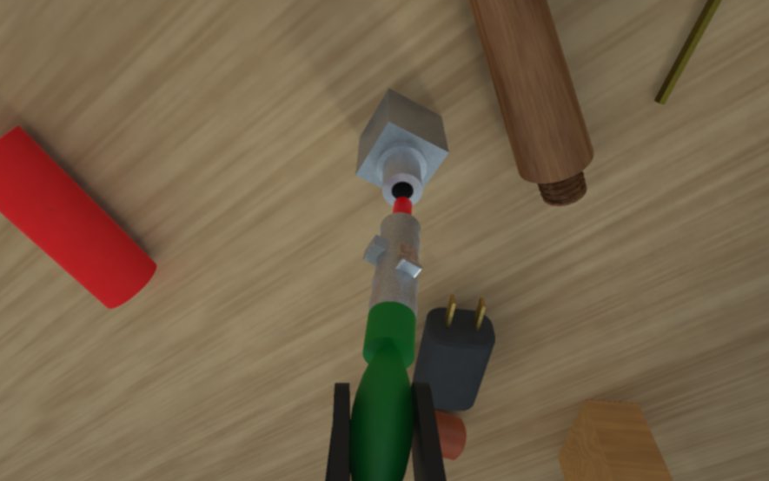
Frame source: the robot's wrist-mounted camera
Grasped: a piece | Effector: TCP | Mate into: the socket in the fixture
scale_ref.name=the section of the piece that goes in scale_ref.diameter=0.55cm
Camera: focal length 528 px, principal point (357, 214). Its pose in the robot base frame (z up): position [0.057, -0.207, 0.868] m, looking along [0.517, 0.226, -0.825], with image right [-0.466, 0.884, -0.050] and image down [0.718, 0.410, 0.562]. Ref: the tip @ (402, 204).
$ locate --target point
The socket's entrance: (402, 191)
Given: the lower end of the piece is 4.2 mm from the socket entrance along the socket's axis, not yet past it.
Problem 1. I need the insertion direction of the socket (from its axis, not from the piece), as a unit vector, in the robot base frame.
[0.00, 0.00, -1.00]
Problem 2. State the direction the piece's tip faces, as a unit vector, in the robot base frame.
[-0.04, 0.06, -1.00]
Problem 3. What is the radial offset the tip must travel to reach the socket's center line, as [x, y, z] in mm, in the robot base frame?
[-1.7, -1.1, 0.0]
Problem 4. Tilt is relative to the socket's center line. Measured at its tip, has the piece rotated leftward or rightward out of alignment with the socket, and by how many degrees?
Rightward, 4°
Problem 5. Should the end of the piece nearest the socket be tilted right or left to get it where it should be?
left
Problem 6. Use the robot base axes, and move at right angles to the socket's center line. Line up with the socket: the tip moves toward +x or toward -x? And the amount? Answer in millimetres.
2 mm -x
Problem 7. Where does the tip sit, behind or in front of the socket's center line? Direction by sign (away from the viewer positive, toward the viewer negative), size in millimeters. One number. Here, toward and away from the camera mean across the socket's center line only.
+2
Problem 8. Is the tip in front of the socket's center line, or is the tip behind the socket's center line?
Behind
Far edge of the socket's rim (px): (402, 199)
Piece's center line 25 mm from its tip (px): (397, 258)
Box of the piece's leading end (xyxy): [393, 196, 412, 212]
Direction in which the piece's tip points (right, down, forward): [0.12, -0.56, 0.82]
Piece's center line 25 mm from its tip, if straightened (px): (405, 258)
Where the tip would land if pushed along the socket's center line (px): (402, 196)
